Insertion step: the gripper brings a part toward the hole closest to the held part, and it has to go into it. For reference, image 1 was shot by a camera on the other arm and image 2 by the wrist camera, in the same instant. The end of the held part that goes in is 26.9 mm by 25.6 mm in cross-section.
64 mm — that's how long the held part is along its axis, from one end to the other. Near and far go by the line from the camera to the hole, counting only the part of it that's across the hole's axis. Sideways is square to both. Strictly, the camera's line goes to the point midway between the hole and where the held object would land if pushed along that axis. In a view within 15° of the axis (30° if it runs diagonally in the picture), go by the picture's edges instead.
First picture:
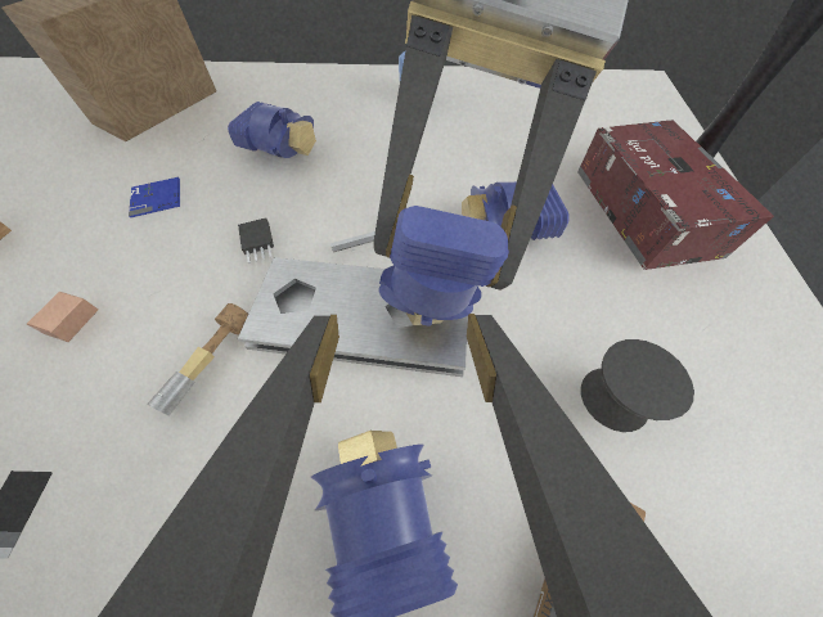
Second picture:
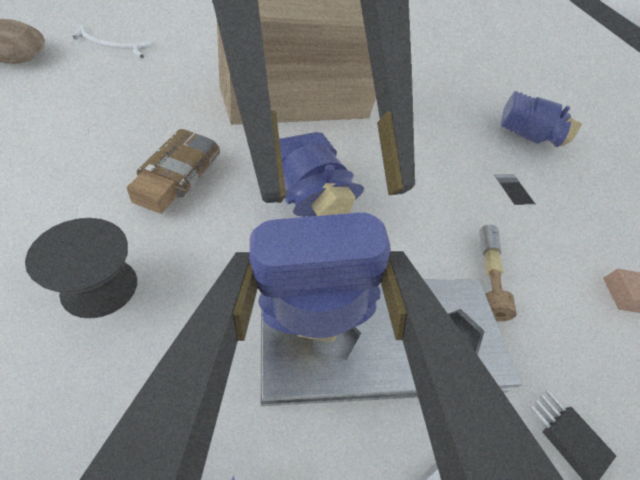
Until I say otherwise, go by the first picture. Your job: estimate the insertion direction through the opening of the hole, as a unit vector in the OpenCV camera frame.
[0.02, 0.55, 0.84]

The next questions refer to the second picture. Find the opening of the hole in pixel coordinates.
(334, 333)

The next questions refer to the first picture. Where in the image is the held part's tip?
(422, 307)

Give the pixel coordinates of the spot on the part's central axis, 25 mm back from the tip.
(432, 283)

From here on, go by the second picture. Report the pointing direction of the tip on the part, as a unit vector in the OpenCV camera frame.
[0.00, 0.61, 0.80]

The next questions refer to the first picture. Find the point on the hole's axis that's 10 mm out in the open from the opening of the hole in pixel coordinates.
(408, 300)

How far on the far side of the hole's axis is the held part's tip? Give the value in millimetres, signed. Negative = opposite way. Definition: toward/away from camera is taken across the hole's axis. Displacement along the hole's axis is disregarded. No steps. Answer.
-4.7

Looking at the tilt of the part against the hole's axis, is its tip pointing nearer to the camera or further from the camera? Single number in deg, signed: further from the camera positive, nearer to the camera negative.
2

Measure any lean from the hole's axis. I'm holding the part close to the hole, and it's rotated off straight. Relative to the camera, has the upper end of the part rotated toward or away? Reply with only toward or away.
toward

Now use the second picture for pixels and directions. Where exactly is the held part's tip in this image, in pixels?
(319, 318)

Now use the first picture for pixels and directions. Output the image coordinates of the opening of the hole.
(408, 309)

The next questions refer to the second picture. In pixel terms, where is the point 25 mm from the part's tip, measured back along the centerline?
(319, 293)

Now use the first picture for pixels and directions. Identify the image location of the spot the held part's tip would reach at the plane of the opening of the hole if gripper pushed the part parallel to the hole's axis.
(422, 316)

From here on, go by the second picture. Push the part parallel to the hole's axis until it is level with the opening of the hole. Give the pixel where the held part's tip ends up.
(316, 326)

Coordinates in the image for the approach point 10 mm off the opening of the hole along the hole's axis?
(338, 325)

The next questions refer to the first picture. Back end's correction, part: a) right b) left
b

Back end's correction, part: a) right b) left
b
